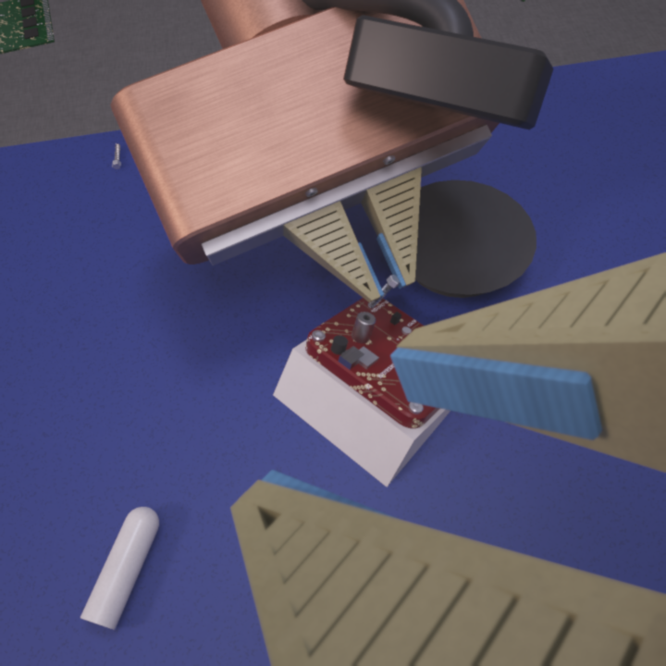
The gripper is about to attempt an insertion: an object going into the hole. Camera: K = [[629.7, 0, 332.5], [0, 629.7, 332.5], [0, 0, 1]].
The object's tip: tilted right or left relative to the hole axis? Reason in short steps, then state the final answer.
Tip at x=370, y=305
10 mm back along its center line: x=383, y=291
If it were straight, that would be at x=376, y=288
The difference has a component of 8.2 px right
At about 2.34 px/mm, that's 8.2 / 2.34 = 3.5 mm
Its back end leans asin(3.5 / 10) = 20° that way, so its tip points left
Answer: Left
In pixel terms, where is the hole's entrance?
x=366, y=317
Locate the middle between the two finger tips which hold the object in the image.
x=391, y=291
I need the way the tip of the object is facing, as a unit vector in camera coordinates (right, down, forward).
[-0.54, 0.59, 0.60]
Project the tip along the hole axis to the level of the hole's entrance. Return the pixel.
x=366, y=317
